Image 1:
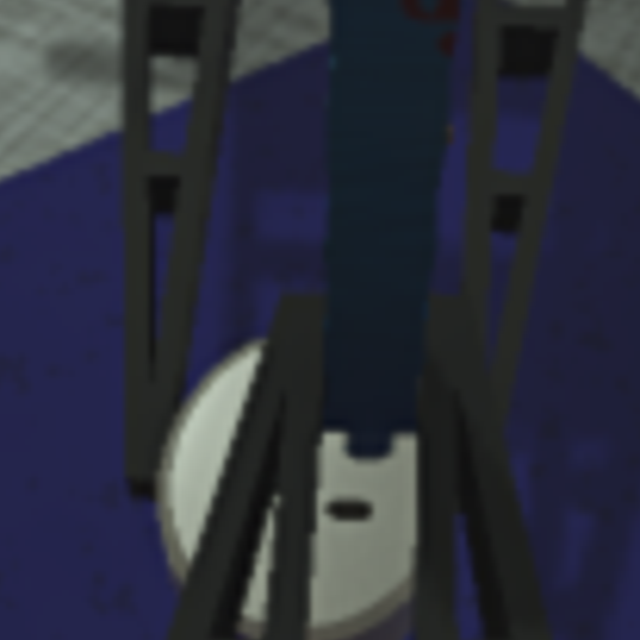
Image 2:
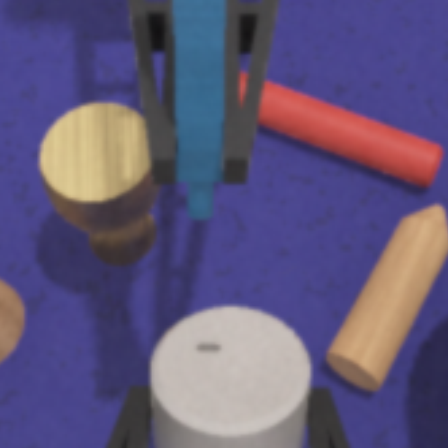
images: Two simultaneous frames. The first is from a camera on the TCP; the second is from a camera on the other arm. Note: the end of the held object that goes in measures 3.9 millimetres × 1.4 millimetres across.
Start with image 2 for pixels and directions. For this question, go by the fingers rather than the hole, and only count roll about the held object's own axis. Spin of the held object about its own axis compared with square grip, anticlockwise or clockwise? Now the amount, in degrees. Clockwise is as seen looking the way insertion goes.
Unclear from this view: probably between 26° clockwise and 5° anticlockwise. A closer look or another angle would help.

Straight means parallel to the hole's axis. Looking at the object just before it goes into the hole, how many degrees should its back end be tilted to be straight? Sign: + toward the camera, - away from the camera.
-3°

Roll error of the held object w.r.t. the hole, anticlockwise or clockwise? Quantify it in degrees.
Hard to tell from this view: probably between 3° clockwise and 28° anticlockwise. I'd look again from closer, or from another side.

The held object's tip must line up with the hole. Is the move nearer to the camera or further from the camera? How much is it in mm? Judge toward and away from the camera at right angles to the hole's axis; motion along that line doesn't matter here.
3 mm nearer

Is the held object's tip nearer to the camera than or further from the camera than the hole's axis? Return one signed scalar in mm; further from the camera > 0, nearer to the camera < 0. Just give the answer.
3

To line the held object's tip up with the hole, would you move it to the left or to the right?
Right
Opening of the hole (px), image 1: (349, 509)
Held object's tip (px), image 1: (368, 452)
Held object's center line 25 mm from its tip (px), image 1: (376, 314)
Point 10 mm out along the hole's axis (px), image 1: (350, 473)
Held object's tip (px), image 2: (200, 216)
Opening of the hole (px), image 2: (208, 347)
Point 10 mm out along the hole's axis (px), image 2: (208, 303)
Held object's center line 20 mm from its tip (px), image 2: (200, 111)
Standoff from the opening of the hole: 26 mm
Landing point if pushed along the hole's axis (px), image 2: (200, 333)
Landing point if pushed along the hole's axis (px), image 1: (363, 547)
